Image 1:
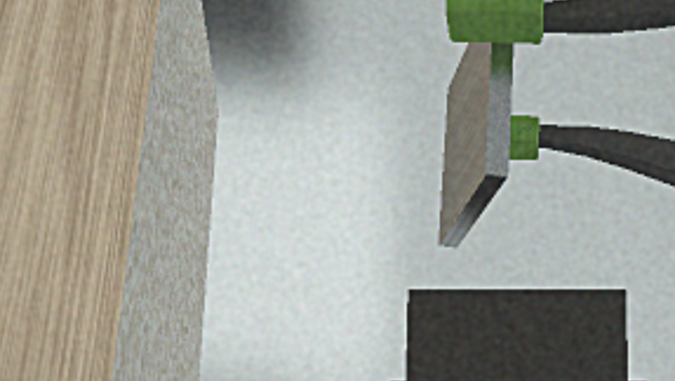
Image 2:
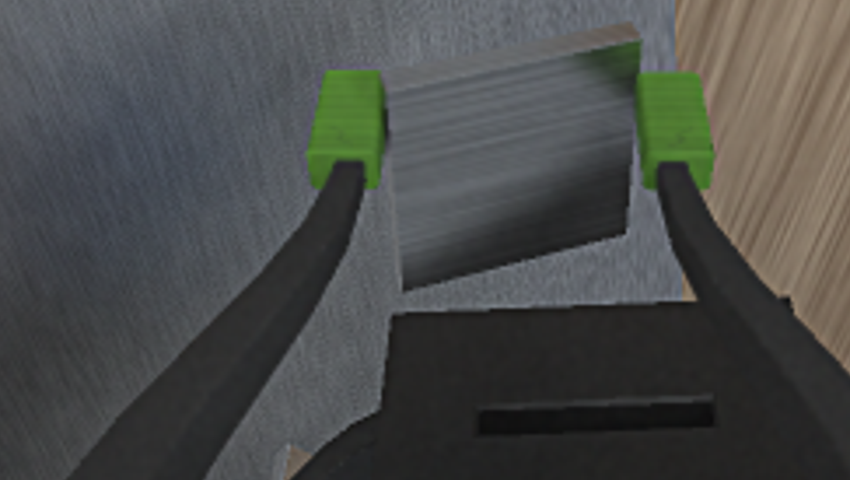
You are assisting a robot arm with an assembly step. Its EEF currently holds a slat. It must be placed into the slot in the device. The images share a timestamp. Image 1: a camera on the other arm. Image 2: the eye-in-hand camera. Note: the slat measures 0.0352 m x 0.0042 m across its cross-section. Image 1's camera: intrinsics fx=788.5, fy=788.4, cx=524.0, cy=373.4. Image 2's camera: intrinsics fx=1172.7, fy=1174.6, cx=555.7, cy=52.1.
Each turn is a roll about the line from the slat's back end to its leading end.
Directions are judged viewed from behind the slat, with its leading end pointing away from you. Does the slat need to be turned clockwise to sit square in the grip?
yes
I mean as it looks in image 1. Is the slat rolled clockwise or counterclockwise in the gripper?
clockwise
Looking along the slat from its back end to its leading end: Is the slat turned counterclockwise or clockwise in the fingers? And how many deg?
19.3 degrees counterclockwise
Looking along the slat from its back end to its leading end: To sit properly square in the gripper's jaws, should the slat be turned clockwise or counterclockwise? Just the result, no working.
clockwise
